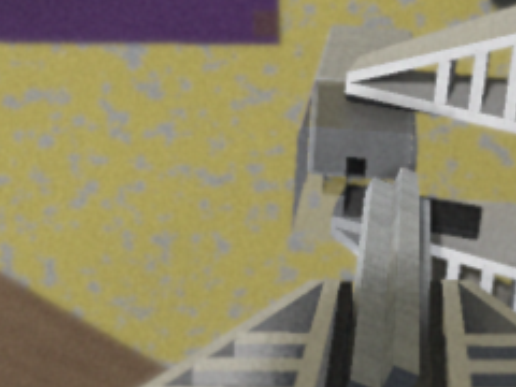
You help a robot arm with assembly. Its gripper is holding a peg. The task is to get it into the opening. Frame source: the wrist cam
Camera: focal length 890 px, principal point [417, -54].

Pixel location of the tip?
[397, 196]
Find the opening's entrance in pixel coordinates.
[354, 187]
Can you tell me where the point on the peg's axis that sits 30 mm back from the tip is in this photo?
[390, 345]
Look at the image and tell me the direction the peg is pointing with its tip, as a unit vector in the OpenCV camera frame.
[0.00, -0.19, 0.98]
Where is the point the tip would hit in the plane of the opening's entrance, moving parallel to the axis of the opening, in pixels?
[397, 192]
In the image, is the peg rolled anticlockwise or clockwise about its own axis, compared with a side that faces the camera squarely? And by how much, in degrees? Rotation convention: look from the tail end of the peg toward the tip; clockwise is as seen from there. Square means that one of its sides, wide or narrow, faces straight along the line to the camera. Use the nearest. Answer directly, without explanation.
clockwise, 22°
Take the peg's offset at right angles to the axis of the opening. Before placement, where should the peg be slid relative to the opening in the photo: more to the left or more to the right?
It should be slid more to the left.
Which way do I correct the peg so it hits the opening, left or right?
left
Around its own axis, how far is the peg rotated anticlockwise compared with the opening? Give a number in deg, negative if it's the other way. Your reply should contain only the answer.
-20
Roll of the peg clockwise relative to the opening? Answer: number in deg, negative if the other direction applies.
20
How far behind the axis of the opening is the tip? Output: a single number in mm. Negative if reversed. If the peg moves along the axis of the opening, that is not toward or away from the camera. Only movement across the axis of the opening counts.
0.4
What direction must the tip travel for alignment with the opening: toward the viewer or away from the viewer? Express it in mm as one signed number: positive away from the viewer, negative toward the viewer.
-0.4
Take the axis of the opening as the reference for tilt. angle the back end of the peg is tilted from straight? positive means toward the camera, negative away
-2°
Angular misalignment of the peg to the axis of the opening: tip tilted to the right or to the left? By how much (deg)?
right, 1°
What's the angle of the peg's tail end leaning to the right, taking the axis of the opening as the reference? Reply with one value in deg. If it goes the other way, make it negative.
-1
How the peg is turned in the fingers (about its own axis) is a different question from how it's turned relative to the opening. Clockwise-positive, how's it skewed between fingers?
+24°
